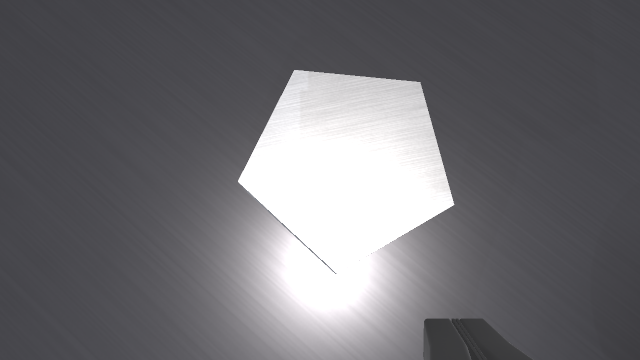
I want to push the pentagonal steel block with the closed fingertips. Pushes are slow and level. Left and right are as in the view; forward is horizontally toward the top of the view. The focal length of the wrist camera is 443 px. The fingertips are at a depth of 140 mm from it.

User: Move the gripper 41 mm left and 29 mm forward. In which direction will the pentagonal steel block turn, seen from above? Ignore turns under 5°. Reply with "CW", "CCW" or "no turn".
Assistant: CW

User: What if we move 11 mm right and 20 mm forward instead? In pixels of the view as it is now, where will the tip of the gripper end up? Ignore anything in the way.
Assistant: (482, 273)
